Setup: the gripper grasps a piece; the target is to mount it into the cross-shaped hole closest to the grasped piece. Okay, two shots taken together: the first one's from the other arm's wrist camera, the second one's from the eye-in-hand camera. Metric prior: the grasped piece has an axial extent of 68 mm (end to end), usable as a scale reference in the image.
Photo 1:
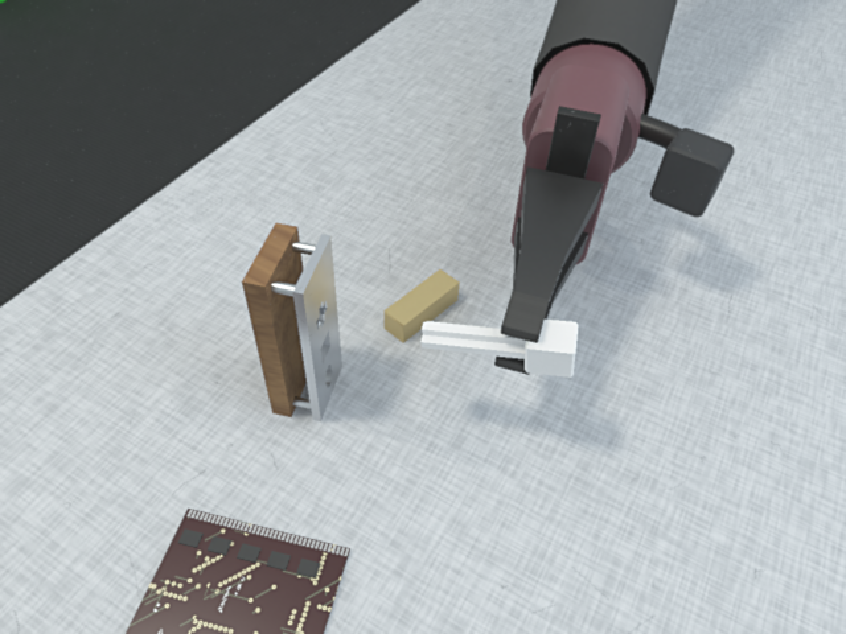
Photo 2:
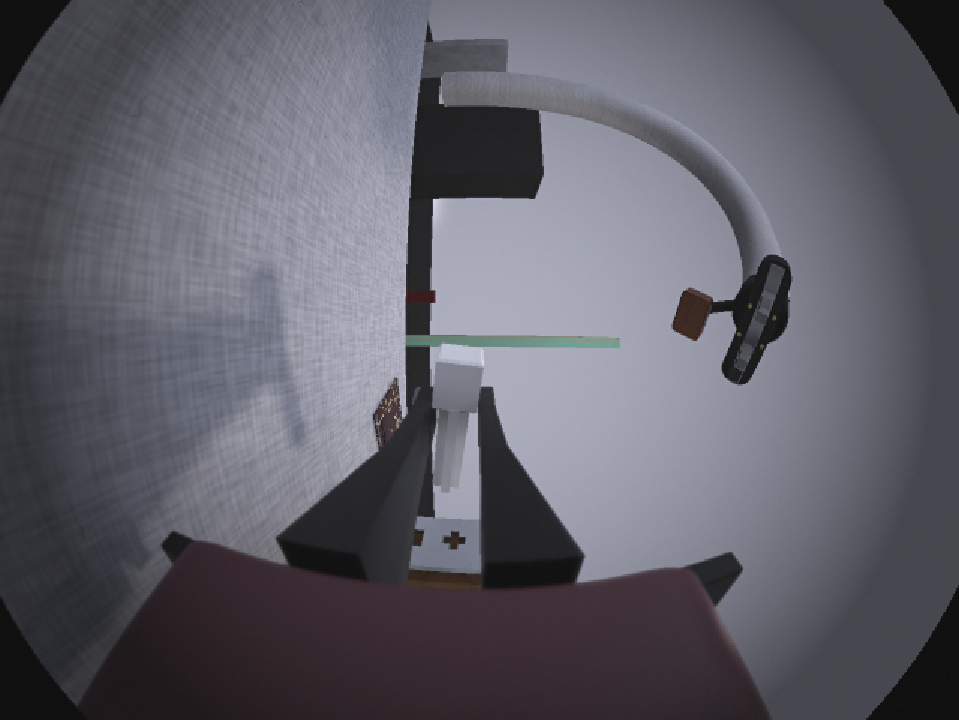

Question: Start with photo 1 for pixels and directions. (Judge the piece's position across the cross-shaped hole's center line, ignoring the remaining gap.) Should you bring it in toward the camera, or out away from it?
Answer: In toward the camera
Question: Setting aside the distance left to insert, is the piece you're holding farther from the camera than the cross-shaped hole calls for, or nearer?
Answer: Farther
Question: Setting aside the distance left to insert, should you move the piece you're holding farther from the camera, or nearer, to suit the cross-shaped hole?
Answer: Nearer
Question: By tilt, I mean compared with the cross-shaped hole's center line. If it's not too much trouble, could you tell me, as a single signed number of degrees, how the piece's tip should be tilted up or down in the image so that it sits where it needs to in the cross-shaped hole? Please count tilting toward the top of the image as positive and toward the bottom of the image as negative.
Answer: +5.2°
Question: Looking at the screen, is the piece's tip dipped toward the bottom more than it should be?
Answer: Yes
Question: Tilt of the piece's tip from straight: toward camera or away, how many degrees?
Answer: Away, 5.8°
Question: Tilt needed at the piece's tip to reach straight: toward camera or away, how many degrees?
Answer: Toward, 5.8°
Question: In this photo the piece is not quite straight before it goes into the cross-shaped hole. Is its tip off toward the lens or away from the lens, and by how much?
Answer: Away from the lens, 5.8°
